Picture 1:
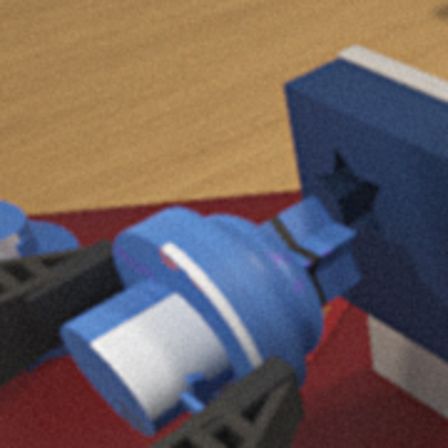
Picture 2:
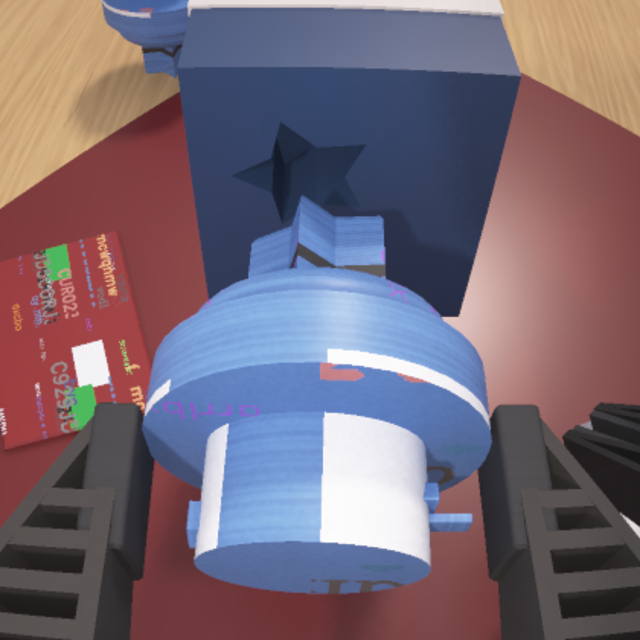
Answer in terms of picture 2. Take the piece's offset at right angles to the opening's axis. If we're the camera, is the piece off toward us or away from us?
away from us
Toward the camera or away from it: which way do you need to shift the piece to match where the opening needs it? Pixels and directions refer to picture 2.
Toward
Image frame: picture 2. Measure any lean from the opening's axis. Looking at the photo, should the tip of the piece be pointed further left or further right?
It should be pointed further left.
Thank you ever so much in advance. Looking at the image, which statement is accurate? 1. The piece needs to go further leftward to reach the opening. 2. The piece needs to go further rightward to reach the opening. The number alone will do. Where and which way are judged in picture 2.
1
